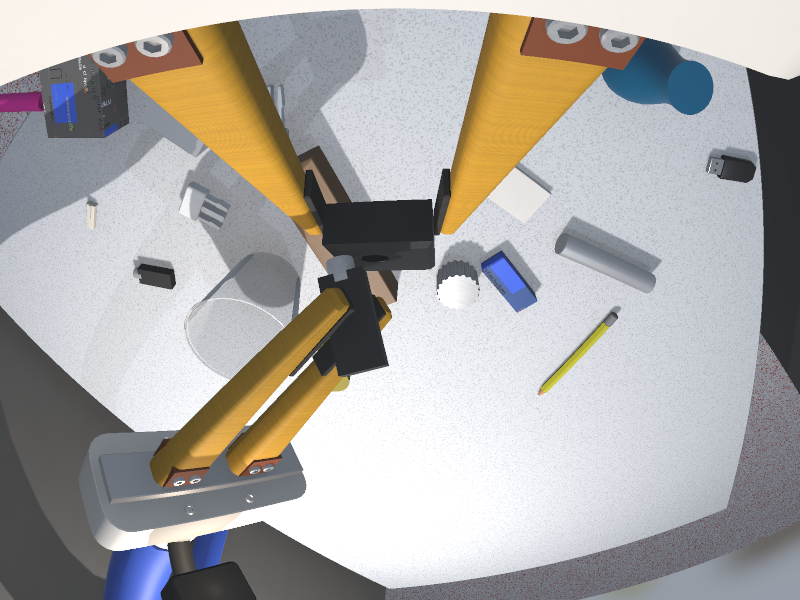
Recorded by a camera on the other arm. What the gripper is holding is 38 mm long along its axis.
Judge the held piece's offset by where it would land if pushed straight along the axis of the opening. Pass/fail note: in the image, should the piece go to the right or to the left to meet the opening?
To the right
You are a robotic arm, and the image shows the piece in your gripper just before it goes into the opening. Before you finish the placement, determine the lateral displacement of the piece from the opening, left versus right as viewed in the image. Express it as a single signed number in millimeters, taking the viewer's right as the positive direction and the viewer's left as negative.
-12.3 mm
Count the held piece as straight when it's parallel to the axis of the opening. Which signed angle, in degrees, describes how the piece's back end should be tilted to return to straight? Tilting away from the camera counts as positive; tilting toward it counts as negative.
+6°
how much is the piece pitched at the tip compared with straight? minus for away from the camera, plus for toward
-6°
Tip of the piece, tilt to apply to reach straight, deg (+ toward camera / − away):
6°
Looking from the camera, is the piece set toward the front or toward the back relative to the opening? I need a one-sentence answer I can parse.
It is set toward the front.
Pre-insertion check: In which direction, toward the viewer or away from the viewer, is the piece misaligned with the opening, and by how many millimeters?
Toward the viewer, 2.2 mm
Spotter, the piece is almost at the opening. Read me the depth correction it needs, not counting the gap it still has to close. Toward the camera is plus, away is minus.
-2.2 mm
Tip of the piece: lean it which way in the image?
Right
